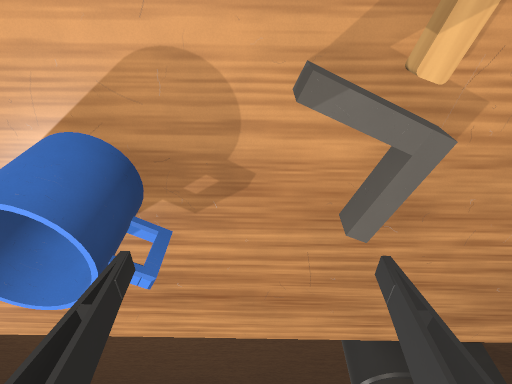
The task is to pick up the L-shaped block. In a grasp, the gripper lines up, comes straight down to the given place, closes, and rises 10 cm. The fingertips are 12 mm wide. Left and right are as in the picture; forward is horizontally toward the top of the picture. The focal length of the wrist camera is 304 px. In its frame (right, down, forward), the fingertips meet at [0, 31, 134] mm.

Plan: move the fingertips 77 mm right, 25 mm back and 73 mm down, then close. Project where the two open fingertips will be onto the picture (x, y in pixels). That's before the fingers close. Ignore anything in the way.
[289, 206] and [447, 209]

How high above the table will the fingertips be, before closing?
14 mm

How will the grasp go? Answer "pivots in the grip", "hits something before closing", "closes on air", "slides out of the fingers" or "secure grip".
secure grip
